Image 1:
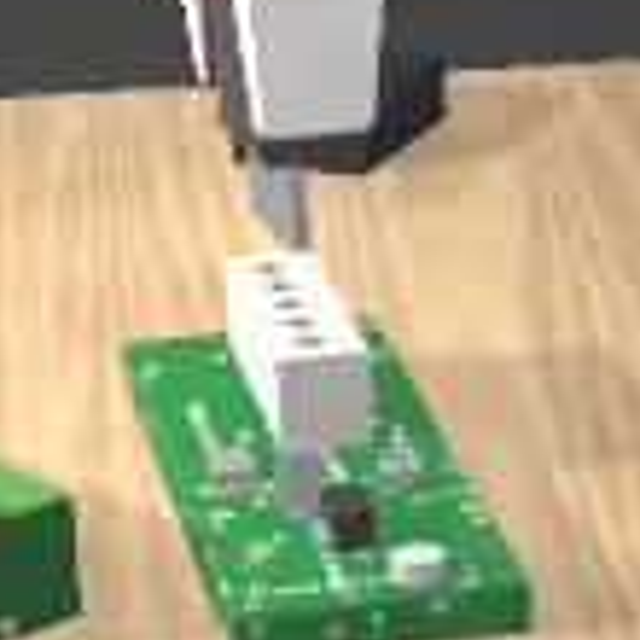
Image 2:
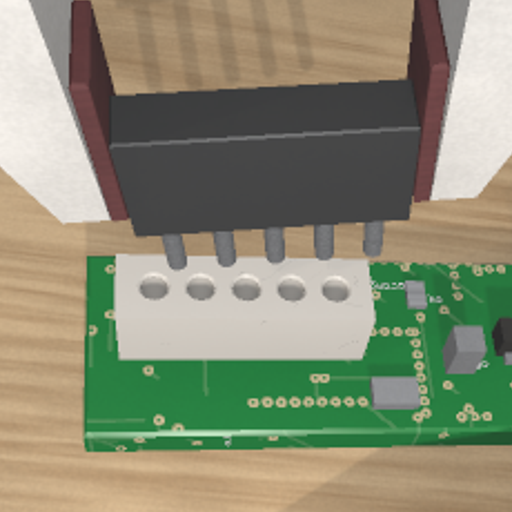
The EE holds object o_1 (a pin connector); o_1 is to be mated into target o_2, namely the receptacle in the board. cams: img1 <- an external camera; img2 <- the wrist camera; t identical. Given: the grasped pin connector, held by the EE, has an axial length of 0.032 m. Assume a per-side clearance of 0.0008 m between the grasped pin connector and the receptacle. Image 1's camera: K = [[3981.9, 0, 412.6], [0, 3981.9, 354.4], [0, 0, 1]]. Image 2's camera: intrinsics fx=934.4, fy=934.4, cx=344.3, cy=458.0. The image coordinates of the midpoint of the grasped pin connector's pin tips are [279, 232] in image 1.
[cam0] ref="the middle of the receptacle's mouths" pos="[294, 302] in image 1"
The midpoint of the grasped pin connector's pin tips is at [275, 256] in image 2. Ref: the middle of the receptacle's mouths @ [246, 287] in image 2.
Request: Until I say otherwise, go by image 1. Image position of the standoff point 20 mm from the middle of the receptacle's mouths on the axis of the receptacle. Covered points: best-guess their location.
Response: [287, 170]
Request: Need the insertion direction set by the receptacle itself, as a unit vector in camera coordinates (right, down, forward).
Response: [0.04, 0.94, 0.35]
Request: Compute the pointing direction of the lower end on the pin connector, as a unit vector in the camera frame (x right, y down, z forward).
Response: [0.07, 0.97, 0.22]
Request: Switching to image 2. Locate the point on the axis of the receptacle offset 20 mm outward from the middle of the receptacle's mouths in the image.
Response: [255, 213]
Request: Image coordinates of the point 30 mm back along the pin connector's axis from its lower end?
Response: [265, 121]
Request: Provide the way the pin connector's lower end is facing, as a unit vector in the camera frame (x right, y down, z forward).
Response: [-0.02, 0.41, 0.91]
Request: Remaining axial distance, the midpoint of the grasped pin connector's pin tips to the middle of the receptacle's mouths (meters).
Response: 0.0122 m
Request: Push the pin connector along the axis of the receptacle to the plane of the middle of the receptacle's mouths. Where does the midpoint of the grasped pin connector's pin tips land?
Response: [269, 298]
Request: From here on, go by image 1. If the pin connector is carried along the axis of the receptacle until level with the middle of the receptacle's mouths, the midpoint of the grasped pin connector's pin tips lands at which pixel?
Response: [284, 313]
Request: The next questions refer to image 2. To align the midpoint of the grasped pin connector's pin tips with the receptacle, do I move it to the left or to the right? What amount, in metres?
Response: left, 0.0041 m
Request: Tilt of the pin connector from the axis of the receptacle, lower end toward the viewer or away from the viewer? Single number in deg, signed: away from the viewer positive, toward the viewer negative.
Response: 2
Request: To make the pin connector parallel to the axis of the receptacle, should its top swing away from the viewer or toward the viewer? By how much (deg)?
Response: away, 2°
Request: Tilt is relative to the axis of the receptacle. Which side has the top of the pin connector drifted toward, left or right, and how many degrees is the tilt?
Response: Left, 8°
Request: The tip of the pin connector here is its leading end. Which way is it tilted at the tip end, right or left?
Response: right
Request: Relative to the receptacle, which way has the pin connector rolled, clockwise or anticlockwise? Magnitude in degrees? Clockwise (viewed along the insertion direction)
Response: 0°
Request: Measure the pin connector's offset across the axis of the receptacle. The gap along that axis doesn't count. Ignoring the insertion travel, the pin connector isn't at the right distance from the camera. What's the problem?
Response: It's too close to the camera.
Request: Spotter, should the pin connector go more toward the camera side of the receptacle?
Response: No
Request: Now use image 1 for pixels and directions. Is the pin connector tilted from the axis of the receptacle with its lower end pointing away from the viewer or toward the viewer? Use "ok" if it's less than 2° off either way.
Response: toward
